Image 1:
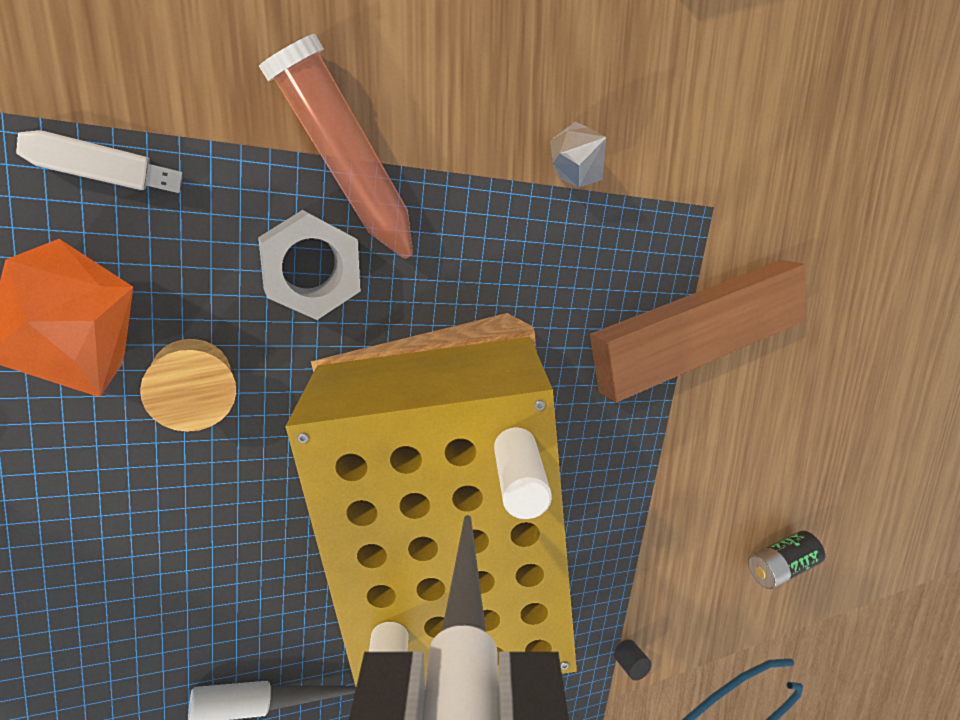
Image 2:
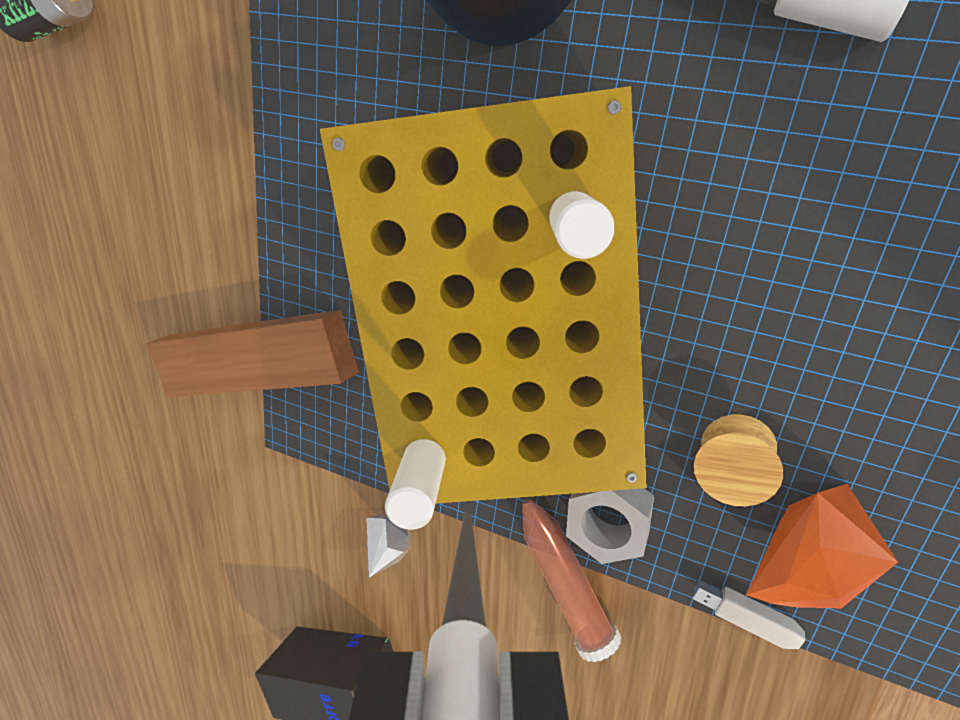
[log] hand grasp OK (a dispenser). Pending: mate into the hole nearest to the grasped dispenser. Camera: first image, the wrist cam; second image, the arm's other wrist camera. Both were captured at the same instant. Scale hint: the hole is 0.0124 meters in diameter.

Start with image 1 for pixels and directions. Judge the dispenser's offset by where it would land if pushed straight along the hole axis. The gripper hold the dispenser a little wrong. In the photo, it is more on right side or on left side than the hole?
Right side

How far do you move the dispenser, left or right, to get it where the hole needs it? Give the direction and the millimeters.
1 mm left

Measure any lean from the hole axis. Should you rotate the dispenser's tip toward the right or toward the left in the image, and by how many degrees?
Toward the left, 3°

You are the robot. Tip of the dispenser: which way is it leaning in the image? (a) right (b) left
a

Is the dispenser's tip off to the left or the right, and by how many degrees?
The right, 3°
